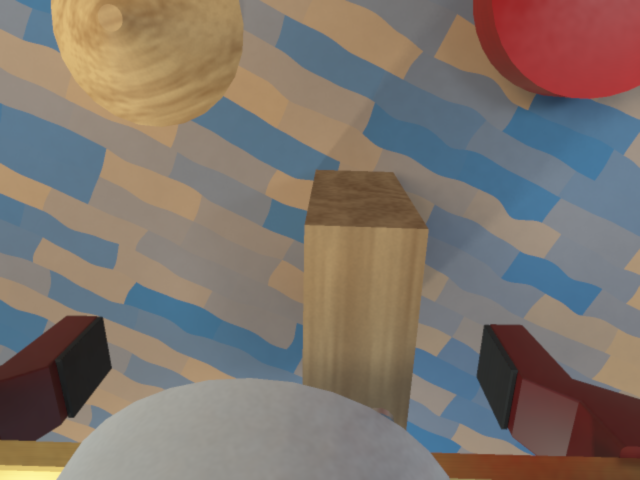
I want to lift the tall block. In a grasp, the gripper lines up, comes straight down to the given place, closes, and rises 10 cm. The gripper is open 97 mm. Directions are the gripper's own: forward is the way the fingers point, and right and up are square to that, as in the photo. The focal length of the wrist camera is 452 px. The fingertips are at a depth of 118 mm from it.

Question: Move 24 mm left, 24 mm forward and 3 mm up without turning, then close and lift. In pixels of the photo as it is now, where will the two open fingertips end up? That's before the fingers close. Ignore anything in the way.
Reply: (66, 290) and (377, 296)

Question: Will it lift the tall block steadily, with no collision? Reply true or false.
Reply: false

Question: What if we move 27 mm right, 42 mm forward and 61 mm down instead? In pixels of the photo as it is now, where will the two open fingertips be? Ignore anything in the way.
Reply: (248, 419) and (496, 426)

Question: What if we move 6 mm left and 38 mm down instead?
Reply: (107, 454) and (441, 464)

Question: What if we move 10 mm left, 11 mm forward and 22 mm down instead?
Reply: (104, 383) and (425, 391)

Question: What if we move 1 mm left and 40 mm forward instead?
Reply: (160, 279) and (441, 284)

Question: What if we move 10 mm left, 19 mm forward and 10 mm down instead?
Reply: (108, 335) and (423, 342)

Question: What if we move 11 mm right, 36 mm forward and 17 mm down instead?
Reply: (196, 327) and (474, 333)
